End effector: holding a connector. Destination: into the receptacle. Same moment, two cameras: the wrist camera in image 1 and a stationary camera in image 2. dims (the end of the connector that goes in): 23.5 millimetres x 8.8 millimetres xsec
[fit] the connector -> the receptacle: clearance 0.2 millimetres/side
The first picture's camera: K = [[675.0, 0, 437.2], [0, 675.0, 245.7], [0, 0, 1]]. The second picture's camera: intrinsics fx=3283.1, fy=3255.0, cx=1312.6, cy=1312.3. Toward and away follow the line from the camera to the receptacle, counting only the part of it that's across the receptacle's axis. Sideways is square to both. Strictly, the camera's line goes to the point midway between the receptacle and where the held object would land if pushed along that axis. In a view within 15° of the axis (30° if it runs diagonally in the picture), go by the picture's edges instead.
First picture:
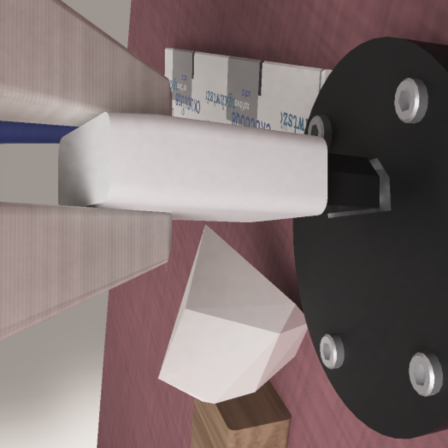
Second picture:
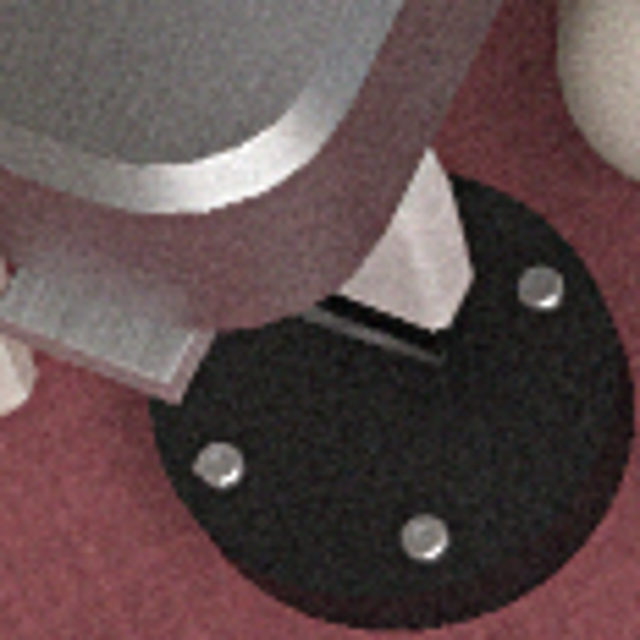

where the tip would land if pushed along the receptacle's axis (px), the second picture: [386, 315]

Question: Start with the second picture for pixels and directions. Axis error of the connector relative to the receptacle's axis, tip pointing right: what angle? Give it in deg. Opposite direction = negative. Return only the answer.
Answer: -7

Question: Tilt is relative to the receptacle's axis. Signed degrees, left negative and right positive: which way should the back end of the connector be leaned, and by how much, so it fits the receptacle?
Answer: -7°
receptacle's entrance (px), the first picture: [355, 189]
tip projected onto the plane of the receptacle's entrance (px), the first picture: [358, 187]
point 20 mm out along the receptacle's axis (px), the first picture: [248, 189]
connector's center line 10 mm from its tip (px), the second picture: [368, 269]
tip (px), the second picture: [379, 304]

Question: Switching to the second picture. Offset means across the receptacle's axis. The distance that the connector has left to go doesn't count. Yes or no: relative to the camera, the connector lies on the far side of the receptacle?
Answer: No

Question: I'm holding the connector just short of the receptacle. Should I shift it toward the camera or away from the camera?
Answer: I should shift it away from the camera.
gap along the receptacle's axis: 3.5 mm
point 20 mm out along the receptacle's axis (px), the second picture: [339, 246]
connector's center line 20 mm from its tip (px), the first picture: [235, 179]
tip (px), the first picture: [341, 187]
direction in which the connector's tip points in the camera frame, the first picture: [0.75, 0.01, 0.66]
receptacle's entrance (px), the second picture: [379, 314]
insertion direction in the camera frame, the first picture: [0.82, -0.05, 0.57]
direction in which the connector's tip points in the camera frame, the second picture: [-0.12, 0.21, 0.97]
